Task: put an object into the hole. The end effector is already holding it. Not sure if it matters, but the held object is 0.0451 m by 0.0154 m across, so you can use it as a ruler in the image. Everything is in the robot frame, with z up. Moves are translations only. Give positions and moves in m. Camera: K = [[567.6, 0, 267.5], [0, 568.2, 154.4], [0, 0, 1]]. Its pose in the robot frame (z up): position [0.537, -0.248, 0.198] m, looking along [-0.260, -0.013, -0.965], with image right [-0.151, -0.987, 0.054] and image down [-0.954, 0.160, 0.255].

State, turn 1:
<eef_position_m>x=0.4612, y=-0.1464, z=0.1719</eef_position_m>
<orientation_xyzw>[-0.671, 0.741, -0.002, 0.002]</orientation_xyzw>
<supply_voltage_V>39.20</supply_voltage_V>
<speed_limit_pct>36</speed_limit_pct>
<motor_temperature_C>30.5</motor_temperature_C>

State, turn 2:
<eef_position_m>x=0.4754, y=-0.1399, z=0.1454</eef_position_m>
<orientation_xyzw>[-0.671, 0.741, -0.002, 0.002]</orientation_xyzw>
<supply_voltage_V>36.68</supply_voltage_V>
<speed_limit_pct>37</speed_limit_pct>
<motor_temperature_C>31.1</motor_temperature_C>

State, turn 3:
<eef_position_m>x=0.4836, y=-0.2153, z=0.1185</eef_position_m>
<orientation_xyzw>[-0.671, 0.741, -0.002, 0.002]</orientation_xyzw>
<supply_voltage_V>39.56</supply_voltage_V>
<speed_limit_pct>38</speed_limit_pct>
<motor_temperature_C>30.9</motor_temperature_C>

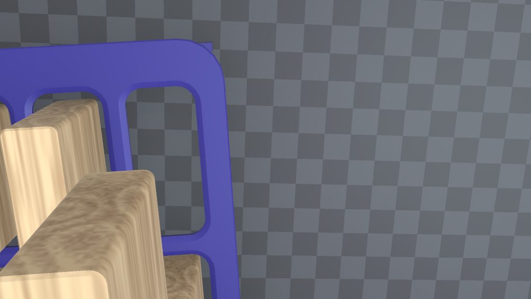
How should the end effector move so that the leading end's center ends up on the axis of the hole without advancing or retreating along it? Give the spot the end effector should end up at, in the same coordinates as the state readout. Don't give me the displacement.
x=0.4871, y=-0.2155, z=0.1185
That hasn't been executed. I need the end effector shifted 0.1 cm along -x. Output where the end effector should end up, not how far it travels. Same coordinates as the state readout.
x=0.4826, y=-0.2153, z=0.1185
